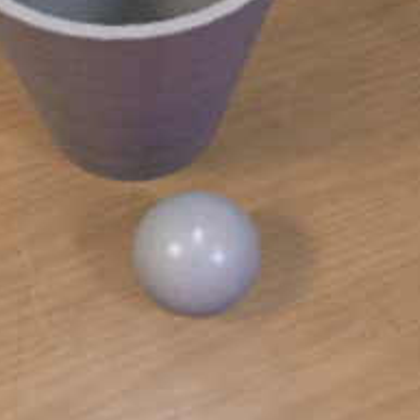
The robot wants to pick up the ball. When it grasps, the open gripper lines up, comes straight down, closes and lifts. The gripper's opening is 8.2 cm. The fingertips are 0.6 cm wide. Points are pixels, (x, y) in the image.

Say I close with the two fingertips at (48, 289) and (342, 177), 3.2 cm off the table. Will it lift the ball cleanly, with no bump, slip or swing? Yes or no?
No
